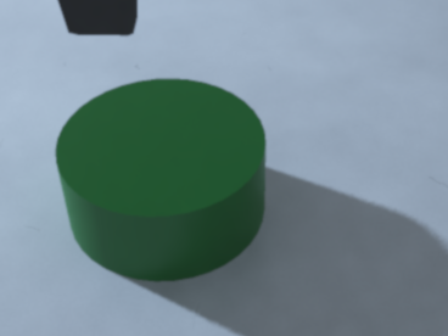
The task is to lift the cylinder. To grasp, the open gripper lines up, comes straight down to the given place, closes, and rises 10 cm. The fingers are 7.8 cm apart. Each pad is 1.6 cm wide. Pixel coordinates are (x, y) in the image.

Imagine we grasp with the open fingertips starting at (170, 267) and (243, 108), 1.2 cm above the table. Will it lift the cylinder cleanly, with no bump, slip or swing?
Yes.
